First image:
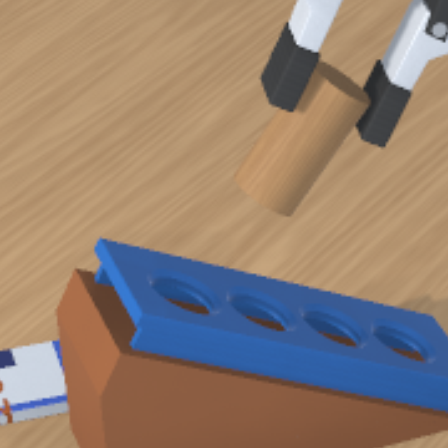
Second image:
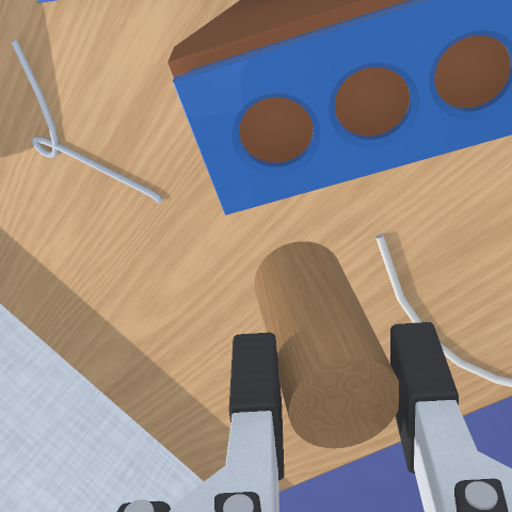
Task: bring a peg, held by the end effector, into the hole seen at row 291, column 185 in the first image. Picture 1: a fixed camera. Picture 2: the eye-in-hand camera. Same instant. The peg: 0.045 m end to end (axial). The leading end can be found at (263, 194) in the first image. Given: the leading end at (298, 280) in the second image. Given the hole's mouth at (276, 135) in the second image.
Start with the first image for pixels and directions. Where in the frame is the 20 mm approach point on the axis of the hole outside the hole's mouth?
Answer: (209, 242)

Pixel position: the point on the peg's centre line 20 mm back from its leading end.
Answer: (297, 144)

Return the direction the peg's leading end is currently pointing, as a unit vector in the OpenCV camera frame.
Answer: [-0.58, 0.74, 0.34]

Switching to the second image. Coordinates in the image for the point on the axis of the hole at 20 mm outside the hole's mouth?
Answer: (277, 163)

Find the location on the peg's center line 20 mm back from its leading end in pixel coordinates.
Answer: (316, 328)

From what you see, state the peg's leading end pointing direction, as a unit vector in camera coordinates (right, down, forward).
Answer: [-0.15, -0.43, 0.89]

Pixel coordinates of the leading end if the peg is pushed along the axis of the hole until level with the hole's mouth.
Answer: (290, 189)

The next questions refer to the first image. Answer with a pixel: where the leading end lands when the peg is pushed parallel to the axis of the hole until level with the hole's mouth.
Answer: (201, 322)

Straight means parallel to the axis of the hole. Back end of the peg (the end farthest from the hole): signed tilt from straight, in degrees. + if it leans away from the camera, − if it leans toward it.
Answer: 4.0°

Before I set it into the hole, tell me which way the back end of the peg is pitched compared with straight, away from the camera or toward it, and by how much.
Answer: Away from the camera by 4.0°

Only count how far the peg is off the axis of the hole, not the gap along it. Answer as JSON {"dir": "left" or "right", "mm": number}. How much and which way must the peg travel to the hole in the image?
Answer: {"dir": "left", "mm": 9.0}

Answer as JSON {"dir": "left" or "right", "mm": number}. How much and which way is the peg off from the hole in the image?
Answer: {"dir": "right", "mm": 9.0}

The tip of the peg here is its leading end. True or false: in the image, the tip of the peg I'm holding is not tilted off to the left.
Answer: False

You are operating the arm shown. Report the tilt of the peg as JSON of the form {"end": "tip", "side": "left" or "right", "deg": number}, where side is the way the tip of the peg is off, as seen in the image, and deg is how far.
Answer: {"end": "tip", "side": "left", "deg": 8.4}

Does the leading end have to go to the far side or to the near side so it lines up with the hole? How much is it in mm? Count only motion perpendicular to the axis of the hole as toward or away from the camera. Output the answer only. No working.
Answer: 16.9 mm to the far side

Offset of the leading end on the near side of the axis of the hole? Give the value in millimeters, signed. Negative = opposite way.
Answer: 16.9

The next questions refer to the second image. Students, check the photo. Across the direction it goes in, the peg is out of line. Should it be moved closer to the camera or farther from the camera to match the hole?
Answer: Closer

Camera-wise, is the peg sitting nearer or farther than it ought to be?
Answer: farther
